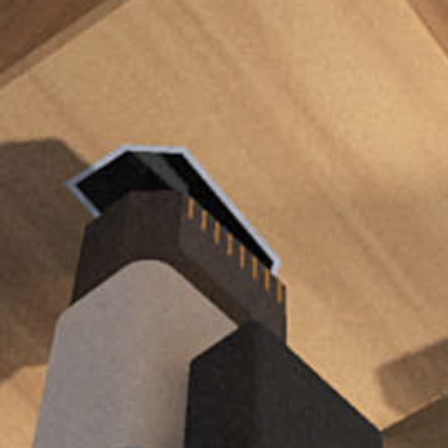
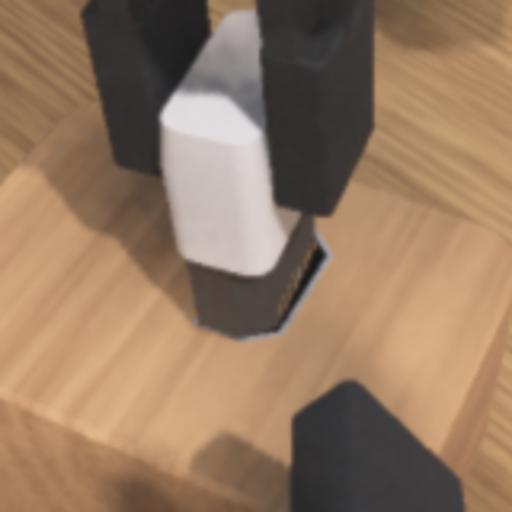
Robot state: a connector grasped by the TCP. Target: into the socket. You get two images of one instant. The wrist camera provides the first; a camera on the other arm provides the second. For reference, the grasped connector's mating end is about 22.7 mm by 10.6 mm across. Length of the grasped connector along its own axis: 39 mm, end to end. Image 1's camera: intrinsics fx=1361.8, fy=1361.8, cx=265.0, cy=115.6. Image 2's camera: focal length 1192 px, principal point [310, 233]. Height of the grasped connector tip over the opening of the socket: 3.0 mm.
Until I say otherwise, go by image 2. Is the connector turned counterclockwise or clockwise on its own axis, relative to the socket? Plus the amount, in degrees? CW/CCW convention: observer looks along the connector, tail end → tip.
counterclockwise, 5.2°
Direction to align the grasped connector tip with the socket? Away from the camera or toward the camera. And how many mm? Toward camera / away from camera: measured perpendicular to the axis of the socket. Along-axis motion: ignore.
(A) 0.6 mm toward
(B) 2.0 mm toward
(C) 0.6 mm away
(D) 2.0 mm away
D
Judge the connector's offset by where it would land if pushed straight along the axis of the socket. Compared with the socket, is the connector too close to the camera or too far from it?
Too close
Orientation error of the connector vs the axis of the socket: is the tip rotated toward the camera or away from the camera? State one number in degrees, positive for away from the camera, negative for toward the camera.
1.3
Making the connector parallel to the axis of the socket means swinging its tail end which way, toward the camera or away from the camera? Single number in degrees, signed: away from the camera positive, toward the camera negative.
1.3
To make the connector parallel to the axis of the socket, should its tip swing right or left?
left
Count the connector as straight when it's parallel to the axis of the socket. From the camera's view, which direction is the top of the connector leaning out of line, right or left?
Left
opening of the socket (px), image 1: [185, 235]
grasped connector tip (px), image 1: [198, 265]
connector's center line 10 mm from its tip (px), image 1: [193, 325]
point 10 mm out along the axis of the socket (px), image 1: [181, 288]
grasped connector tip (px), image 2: [263, 276]
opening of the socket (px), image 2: [270, 279]
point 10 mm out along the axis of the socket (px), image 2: [269, 233]
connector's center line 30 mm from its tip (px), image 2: [247, 127]
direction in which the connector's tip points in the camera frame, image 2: [0.04, 0.66, 0.75]
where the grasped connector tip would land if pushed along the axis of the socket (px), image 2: [263, 290]
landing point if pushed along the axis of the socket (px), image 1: [199, 249]
